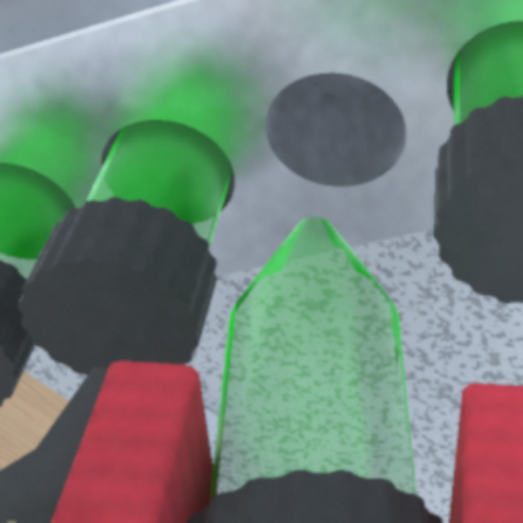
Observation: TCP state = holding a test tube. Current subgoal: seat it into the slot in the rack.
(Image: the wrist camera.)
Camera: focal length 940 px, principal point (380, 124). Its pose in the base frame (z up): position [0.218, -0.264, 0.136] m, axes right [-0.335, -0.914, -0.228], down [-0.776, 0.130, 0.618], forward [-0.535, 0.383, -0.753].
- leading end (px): (314, 231)
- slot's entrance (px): (335, 132)
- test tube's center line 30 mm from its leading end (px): (314, 437)
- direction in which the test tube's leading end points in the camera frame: [-0.06, -0.54, 0.84]
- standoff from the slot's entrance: 24.1 mm
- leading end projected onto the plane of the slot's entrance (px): (335, 115)
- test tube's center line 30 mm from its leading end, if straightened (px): (276, 447)
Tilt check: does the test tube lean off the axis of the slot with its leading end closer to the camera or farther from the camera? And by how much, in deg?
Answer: farther, 4 degrees
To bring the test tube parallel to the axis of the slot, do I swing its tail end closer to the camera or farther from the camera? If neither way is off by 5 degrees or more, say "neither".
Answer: neither
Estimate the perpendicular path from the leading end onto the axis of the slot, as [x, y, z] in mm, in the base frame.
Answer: [-2.8, 1.0, 0.2]
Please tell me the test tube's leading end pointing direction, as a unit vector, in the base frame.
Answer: [-0.01, 0.30, -0.95]
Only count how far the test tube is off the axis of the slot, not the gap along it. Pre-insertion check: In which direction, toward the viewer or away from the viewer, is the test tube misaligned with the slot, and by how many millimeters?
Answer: Toward the viewer, 2.9 mm
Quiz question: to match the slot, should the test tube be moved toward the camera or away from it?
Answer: Away from it
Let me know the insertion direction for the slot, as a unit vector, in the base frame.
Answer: [0.00, 0.18, -0.98]
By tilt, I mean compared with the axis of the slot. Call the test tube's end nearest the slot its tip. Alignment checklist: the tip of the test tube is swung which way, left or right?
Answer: left
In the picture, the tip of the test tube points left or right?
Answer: left
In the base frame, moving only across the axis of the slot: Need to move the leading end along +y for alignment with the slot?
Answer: yes
